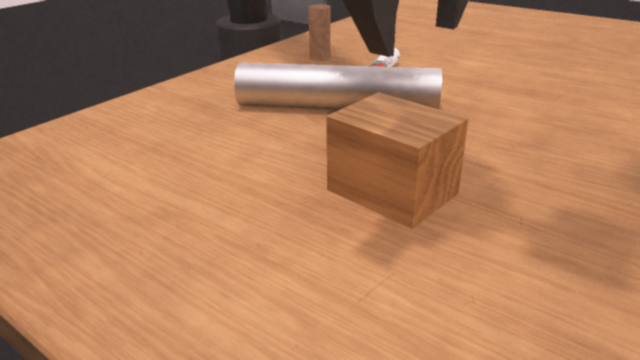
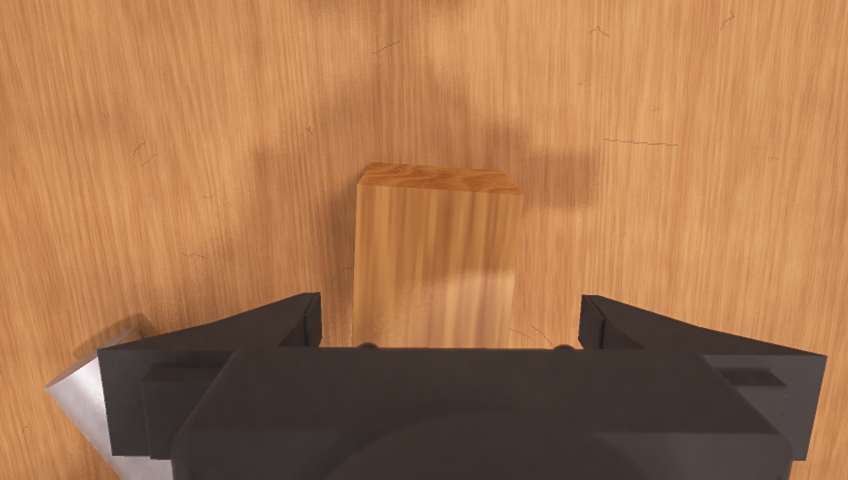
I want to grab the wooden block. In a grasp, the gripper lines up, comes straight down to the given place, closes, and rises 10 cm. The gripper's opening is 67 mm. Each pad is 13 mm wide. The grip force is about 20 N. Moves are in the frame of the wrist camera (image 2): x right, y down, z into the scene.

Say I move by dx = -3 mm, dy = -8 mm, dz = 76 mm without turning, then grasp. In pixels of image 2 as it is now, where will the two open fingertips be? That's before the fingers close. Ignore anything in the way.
(349, 268) and (521, 270)

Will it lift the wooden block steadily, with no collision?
Yes.

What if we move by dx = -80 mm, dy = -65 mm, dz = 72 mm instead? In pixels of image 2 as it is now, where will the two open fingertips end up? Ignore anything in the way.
(144, 120) and (320, 122)

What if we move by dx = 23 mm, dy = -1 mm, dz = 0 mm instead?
(410, 310) and (668, 312)
